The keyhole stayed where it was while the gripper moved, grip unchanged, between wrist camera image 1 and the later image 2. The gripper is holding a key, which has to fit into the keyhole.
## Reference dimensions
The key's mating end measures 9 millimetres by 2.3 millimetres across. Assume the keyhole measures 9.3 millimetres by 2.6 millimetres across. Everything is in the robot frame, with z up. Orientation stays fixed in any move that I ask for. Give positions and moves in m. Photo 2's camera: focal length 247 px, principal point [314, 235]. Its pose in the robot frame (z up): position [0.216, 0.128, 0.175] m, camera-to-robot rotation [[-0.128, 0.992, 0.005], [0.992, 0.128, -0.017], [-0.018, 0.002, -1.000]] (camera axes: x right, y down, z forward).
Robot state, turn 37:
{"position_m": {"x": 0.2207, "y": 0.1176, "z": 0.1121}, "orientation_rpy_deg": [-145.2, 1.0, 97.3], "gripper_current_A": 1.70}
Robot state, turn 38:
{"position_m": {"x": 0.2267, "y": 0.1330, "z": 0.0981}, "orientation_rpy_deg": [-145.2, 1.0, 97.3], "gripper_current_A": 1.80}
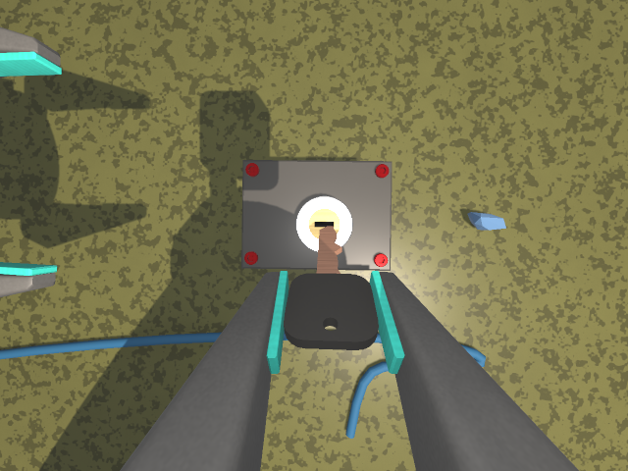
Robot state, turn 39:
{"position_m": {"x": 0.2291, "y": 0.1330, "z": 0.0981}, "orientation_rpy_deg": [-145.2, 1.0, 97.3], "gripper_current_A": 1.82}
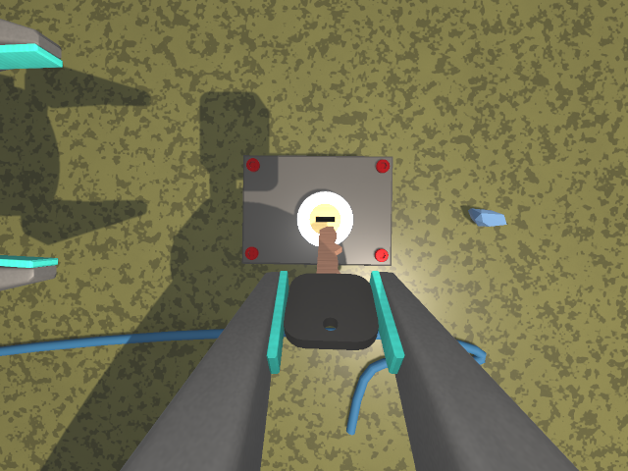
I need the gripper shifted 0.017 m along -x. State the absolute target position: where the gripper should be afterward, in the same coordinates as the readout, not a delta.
{"x": 0.2121, "y": 0.1330, "z": 0.0981}
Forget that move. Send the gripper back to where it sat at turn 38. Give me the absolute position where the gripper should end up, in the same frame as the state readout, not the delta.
{"x": 0.2267, "y": 0.1330, "z": 0.0981}
